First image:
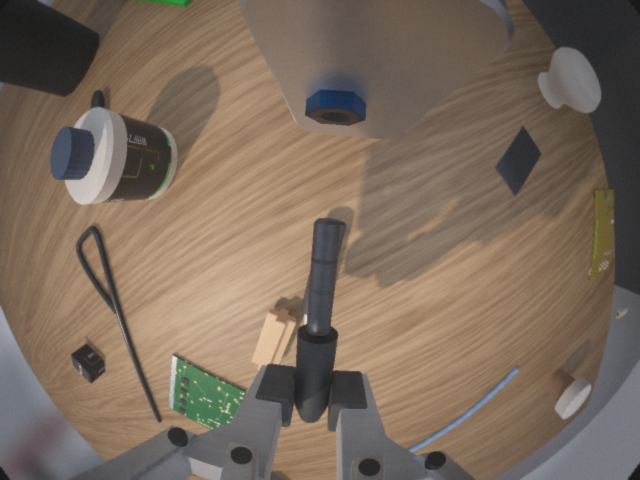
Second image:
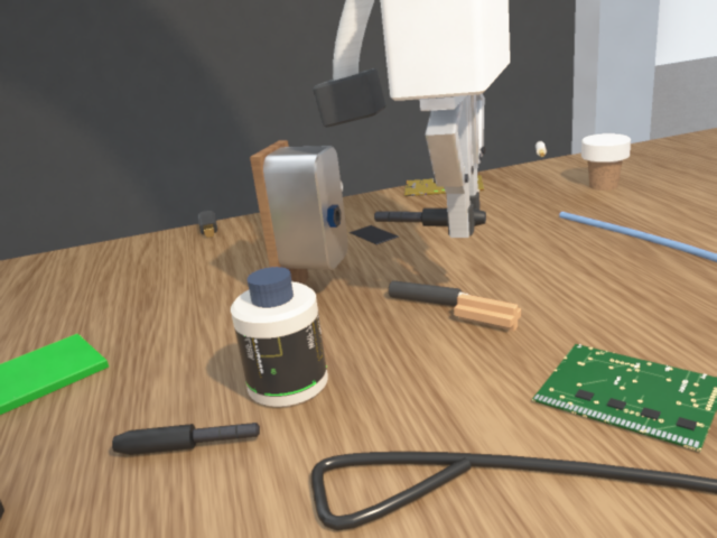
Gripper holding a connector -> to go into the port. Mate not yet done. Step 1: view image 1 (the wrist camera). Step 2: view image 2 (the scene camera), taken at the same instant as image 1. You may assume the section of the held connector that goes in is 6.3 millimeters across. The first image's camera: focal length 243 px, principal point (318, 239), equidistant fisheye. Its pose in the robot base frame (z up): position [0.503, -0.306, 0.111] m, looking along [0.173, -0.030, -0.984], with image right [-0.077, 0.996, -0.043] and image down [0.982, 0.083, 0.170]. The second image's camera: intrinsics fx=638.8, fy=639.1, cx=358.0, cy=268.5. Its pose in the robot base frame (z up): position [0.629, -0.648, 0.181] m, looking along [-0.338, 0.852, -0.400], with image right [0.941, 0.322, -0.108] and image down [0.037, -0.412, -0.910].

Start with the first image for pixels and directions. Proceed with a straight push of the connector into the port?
Yes. It's lined up and straight, so guide it straight in.
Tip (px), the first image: (327, 219)
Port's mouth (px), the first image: (335, 117)
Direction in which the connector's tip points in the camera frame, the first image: [0.08, -0.98, -0.17]
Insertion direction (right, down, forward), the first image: [0.08, -0.98, -0.17]
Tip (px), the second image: (375, 216)
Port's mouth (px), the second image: (337, 216)
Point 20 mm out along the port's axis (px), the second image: (368, 216)
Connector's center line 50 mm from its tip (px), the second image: (457, 217)
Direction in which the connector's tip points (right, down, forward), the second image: [-0.94, -0.04, 0.34]
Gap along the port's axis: 24.3 mm
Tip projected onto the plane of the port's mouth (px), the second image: (337, 216)
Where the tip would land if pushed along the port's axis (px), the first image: (335, 117)
